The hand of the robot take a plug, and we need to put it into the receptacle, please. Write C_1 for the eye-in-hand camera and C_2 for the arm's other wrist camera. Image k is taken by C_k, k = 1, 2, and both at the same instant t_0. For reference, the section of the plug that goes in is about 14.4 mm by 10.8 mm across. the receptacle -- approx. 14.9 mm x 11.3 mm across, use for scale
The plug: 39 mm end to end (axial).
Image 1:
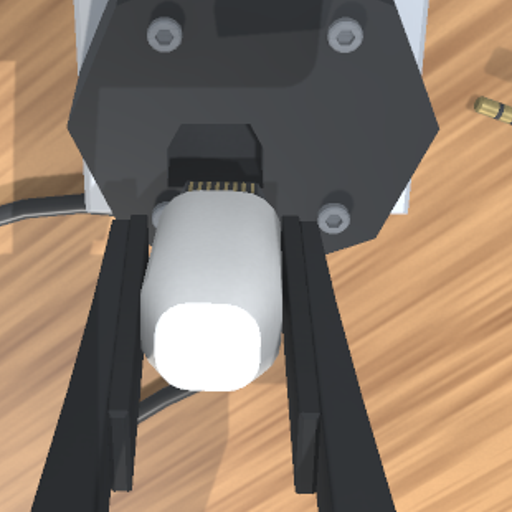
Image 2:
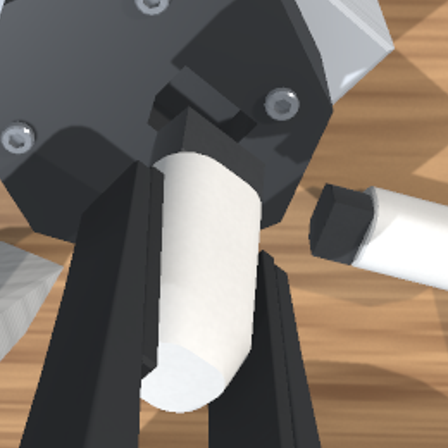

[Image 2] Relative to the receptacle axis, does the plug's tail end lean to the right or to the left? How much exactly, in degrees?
left, 6°
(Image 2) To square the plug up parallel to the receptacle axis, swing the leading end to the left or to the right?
left
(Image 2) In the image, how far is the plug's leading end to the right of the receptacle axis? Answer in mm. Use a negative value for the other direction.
0.6
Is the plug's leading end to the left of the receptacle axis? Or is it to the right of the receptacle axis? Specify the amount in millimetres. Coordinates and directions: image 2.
right, 0.6 mm
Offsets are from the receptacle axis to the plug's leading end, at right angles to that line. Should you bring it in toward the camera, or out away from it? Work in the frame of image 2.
Out away from it
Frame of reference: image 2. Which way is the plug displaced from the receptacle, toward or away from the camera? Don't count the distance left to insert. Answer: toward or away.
toward
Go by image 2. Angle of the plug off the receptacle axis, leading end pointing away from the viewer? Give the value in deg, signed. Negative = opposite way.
-10
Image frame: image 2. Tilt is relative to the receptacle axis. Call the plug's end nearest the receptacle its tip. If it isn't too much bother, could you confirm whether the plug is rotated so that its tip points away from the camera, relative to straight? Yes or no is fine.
No
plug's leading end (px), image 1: (222, 216)
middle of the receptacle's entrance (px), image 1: (215, 156)
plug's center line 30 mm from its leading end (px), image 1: (211, 310)
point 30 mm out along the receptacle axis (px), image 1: (214, 273)
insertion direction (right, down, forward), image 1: [0.02, -0.48, 0.88]
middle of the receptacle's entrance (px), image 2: (197, 119)
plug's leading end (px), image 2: (201, 154)
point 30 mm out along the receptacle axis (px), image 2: (198, 232)
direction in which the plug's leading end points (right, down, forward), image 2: [0.12, -0.63, 0.77]
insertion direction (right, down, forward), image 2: [0.02, -0.48, 0.88]
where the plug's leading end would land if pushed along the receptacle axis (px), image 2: (200, 107)
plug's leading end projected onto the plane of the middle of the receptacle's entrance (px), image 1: (221, 167)
